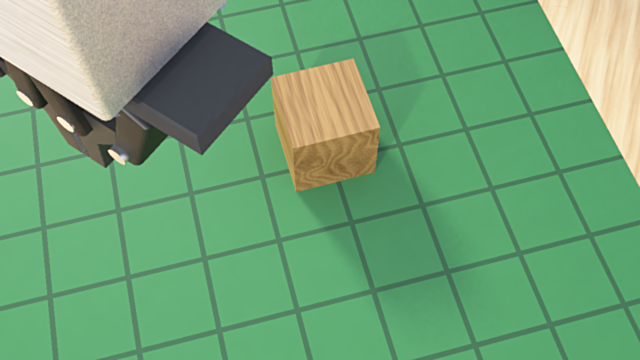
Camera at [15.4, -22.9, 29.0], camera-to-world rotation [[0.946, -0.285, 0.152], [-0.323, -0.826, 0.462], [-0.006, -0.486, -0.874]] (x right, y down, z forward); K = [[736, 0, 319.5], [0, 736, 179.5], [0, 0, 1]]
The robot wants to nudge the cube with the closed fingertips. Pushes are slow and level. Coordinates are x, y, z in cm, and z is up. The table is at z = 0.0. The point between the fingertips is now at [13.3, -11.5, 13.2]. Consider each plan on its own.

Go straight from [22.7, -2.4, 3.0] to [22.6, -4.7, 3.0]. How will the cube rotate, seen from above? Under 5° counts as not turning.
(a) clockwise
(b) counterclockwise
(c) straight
a

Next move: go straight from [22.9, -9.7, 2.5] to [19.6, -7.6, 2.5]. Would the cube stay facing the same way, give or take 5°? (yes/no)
no

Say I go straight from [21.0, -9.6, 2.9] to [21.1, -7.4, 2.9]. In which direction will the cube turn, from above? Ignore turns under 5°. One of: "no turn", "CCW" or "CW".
no turn
